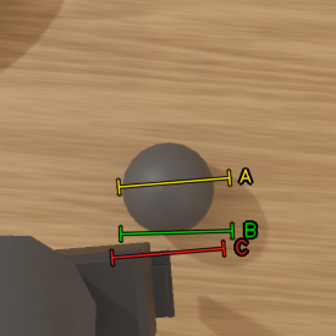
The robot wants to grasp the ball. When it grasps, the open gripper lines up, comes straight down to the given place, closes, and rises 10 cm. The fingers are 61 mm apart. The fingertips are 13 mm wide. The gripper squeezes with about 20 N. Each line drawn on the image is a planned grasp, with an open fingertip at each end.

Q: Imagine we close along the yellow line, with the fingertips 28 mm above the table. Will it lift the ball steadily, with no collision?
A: Yes.
